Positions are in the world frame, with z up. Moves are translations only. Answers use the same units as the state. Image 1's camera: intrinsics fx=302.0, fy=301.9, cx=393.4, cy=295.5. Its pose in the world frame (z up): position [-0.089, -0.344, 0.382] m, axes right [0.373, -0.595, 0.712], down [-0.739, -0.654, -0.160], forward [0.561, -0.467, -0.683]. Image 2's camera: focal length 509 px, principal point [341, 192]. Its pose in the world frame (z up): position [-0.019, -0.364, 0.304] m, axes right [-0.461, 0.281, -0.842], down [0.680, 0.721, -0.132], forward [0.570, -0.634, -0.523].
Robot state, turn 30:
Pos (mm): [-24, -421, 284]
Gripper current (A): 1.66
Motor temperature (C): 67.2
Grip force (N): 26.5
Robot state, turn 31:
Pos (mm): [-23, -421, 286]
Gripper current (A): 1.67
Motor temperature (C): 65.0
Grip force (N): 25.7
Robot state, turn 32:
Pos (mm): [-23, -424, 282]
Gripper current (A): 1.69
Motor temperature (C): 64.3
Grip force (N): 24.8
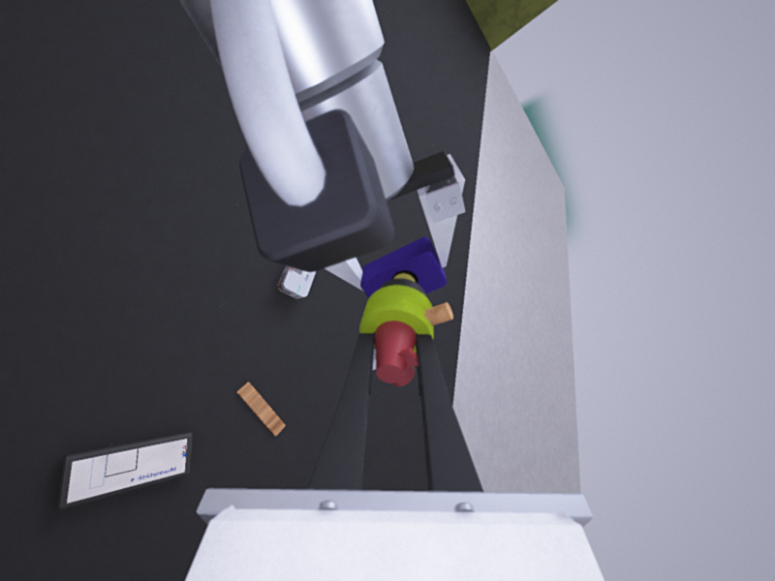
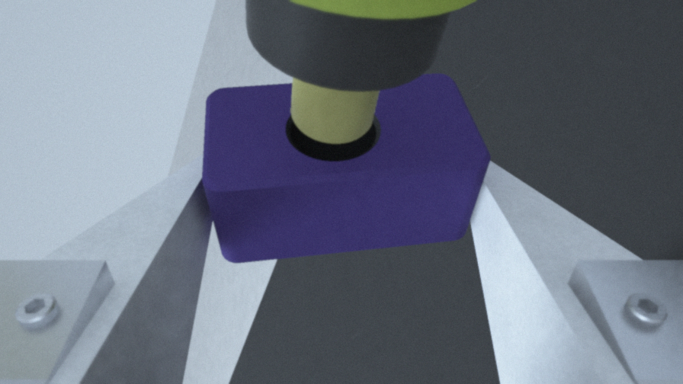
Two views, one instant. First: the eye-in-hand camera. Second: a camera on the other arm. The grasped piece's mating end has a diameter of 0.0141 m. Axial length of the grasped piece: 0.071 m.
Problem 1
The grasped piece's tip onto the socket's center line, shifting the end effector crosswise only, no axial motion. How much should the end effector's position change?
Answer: [0, -3, -1]

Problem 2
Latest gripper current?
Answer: 1.69 A
